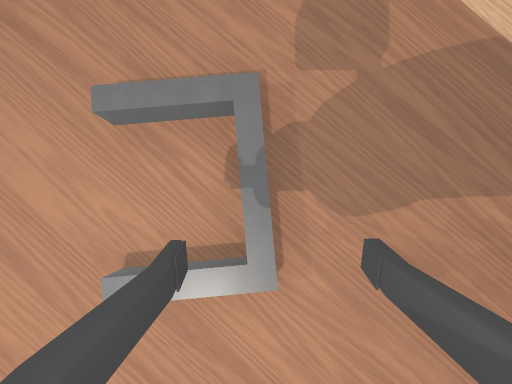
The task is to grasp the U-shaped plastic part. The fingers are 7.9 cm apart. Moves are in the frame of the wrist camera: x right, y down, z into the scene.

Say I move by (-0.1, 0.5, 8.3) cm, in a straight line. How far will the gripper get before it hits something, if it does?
All the way

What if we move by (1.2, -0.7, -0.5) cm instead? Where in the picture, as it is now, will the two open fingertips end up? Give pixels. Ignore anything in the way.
(211, 242) and (393, 240)
